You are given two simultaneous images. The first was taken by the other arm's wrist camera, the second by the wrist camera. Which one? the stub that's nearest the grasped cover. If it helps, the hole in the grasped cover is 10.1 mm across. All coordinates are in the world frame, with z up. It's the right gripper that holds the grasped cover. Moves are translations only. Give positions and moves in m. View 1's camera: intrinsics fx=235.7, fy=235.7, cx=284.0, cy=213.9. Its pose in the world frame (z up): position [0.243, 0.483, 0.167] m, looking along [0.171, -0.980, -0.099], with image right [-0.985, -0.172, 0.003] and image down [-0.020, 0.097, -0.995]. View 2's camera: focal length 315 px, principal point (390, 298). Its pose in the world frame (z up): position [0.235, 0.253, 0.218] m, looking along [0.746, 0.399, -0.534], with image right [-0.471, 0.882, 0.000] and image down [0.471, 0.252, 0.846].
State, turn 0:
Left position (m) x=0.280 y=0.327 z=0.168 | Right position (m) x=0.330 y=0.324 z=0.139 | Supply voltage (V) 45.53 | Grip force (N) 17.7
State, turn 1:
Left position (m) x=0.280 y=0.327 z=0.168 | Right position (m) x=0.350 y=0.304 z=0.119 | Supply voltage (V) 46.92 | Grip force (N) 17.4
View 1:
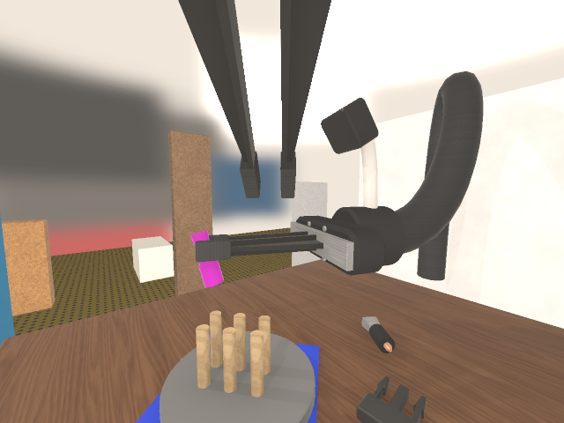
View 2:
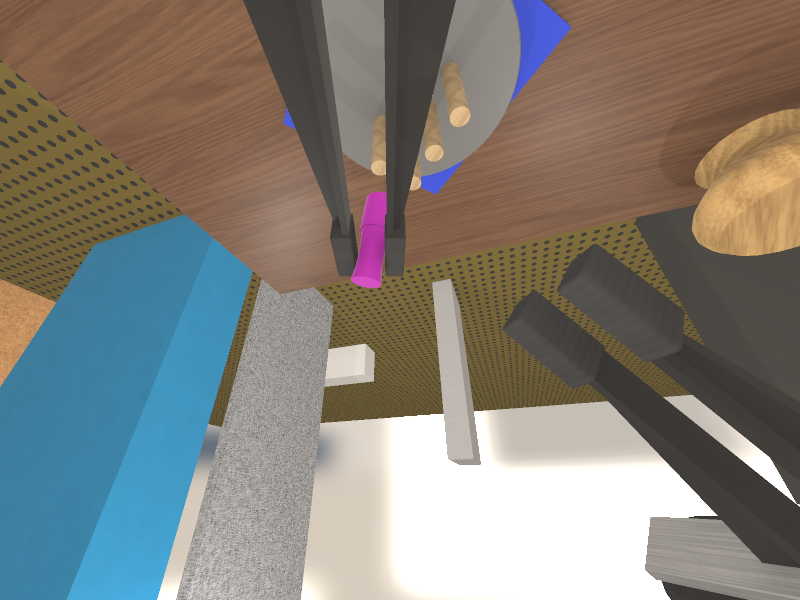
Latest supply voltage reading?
46.92 V
